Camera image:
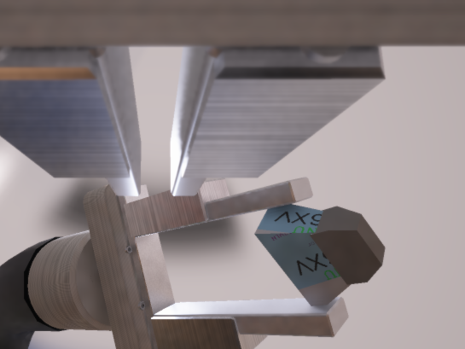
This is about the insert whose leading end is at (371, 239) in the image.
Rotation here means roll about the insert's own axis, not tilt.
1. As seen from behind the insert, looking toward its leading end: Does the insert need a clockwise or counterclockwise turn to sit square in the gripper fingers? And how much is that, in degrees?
28.6° counterclockwise
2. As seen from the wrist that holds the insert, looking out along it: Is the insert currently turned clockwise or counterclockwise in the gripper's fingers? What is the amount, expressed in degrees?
28.6° clockwise
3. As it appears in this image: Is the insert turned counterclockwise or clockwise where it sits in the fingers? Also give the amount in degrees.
28.6° counterclockwise
